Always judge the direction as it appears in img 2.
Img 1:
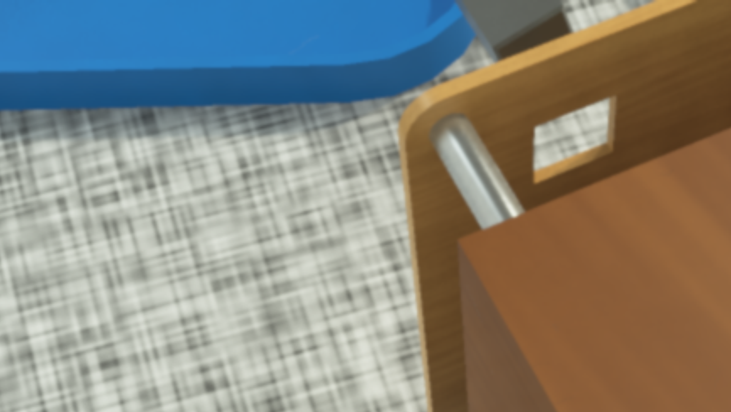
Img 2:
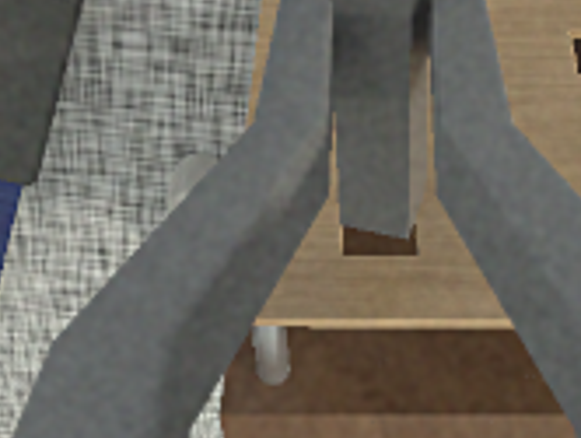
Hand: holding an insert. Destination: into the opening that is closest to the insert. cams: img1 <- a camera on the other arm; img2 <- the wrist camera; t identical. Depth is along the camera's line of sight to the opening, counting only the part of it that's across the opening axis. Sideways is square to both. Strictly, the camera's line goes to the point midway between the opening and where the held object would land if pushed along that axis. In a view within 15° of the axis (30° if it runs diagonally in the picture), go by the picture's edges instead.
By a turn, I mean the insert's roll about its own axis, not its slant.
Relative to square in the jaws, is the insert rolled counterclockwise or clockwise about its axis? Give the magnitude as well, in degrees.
Clockwise, 16 degrees
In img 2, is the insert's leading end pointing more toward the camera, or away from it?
Away
